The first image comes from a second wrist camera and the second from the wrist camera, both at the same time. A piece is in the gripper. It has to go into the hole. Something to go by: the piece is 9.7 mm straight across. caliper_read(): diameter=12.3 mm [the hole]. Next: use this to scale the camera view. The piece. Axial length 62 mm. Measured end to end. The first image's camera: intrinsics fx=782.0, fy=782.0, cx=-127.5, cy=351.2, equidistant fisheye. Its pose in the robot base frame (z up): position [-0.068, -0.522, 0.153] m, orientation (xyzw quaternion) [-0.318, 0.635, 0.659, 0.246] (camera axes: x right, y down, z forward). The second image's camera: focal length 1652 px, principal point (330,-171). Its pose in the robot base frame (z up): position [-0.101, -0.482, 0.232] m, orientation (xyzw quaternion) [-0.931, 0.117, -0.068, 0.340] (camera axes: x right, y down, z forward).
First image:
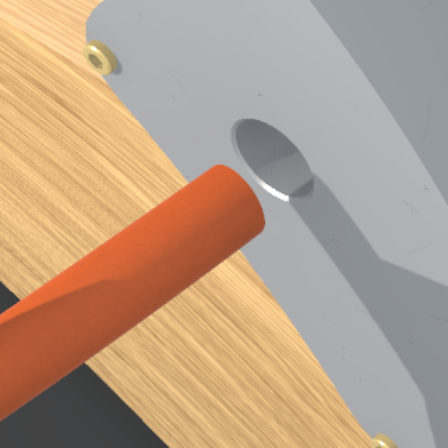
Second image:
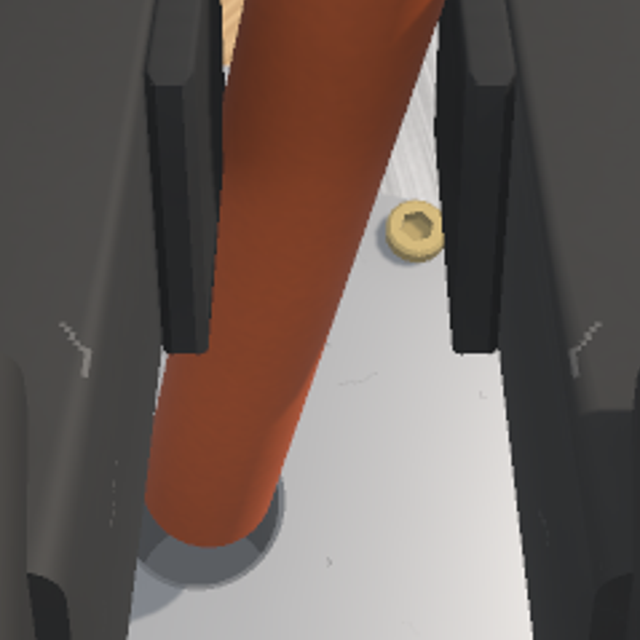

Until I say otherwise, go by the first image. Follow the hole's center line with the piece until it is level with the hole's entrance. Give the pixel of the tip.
(276,157)
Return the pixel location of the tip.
(236,199)
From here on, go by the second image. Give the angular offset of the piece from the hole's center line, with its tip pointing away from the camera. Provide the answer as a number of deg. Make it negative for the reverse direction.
-5
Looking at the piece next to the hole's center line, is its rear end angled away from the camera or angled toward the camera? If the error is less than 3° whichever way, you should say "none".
Away
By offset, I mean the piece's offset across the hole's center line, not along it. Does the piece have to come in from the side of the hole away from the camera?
No
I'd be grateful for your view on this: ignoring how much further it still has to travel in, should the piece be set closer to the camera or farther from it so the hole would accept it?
farther
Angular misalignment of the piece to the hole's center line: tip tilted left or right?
Left
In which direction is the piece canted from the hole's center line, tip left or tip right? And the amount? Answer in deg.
8° left
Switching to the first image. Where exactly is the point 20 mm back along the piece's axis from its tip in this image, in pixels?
(108,292)
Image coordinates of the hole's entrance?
(271,161)
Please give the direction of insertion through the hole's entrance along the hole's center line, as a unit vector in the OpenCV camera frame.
[0.73, -0.68, 0.01]
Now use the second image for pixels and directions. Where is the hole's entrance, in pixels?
(200,500)
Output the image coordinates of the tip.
(207,480)
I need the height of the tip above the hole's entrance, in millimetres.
8.3
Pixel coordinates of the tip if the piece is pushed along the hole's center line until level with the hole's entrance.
(208,518)
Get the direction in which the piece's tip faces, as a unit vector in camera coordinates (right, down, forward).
[-0.17, 0.71, 0.69]
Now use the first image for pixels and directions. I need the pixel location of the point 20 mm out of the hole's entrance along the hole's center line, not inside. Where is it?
(171,266)
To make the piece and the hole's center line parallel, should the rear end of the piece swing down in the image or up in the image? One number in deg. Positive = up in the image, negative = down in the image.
-9
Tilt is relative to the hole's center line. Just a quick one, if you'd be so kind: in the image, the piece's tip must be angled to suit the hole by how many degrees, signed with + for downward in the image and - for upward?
-9°
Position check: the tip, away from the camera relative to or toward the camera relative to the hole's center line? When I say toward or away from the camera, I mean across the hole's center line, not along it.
Toward
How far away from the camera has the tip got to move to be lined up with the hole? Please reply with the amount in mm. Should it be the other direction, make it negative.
1.5
